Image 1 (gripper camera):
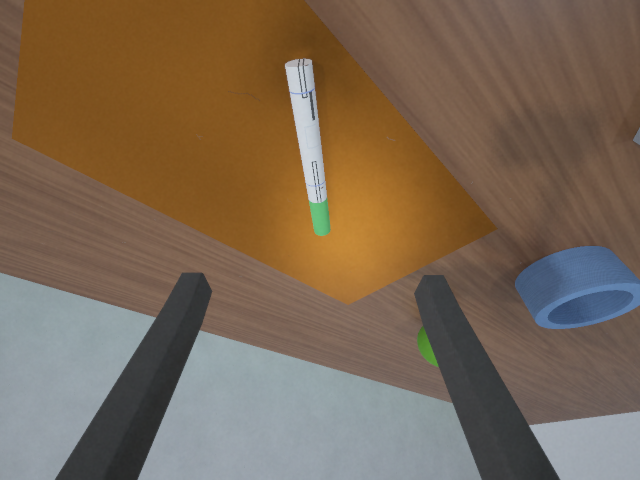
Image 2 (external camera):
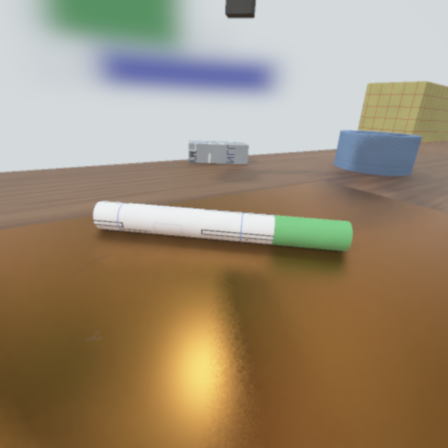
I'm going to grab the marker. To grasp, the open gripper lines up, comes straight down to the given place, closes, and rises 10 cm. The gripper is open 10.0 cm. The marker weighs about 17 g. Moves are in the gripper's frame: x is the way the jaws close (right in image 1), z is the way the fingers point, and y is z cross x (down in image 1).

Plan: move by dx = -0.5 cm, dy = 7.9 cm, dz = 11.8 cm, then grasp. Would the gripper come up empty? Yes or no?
No

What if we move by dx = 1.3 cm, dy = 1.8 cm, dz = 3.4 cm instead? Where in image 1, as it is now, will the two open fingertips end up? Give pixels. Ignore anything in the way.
[253, 253] and [417, 254]

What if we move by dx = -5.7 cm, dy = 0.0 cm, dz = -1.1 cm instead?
[69, 303] and [297, 305]

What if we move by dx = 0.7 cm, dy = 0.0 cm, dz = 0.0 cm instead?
[223, 283] and [433, 285]

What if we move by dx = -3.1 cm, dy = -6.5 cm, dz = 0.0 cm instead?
[41, 157] and [380, 163]

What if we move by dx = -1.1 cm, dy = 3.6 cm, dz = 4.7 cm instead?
[225, 254] and [370, 256]

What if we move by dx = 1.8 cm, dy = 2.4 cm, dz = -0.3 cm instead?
[254, 313] and [440, 315]

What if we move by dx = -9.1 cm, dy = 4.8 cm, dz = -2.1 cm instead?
[53, 364] and [239, 364]

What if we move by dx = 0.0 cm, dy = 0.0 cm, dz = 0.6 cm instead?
[211, 273] and [415, 275]
